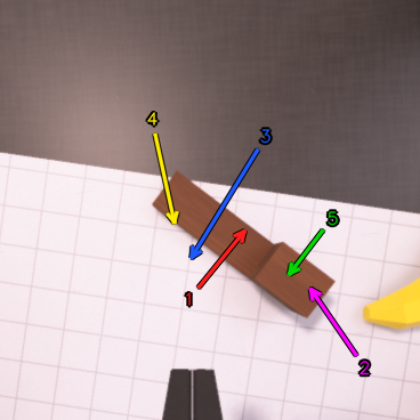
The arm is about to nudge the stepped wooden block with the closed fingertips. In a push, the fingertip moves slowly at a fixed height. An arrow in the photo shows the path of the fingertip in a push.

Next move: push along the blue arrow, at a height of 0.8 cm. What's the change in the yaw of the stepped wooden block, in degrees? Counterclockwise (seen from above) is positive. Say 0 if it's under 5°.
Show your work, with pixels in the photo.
The push goes from [257, 150] to [191, 257].
In the photo, it goes mostly down.
The center of mass is at [257, 257].
The push's line passes left of the center of mass.
Pushing down, left of the center of mass, turns it counterclockwise.
Answer: 44
